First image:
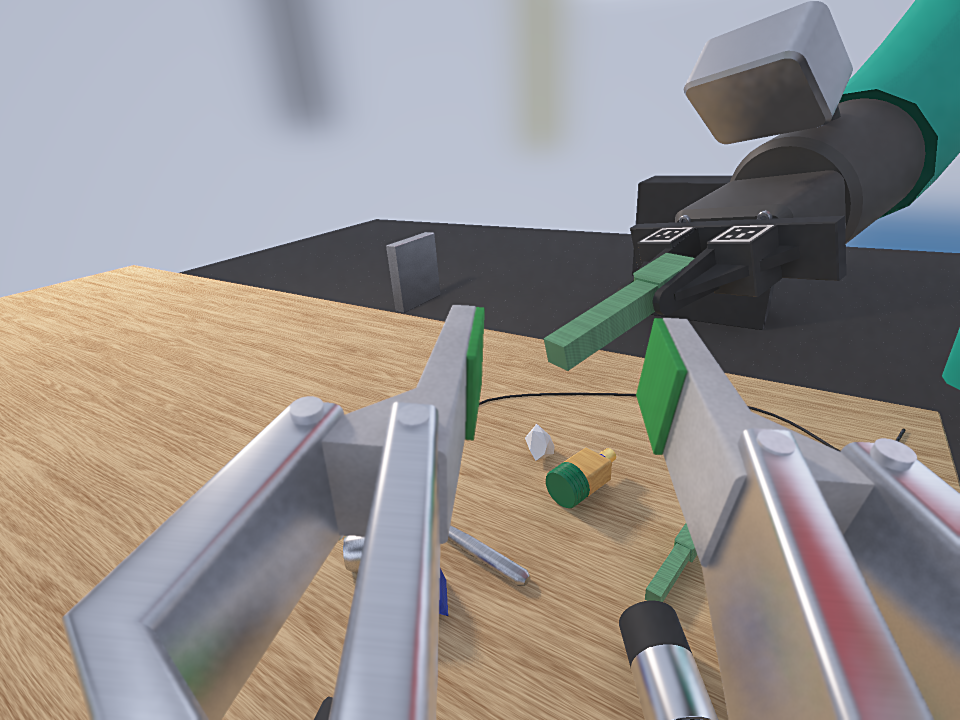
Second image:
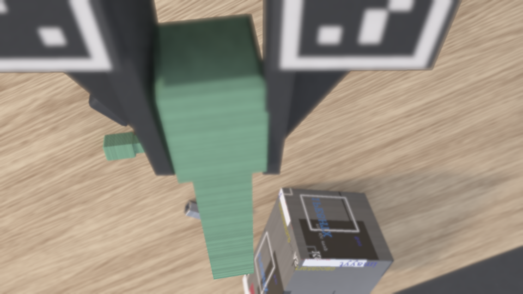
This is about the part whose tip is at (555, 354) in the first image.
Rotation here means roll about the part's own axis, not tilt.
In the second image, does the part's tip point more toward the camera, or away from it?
Away

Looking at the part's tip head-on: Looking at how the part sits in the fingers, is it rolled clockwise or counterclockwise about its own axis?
Clockwise

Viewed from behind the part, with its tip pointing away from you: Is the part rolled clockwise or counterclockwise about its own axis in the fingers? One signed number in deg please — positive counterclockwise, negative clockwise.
9
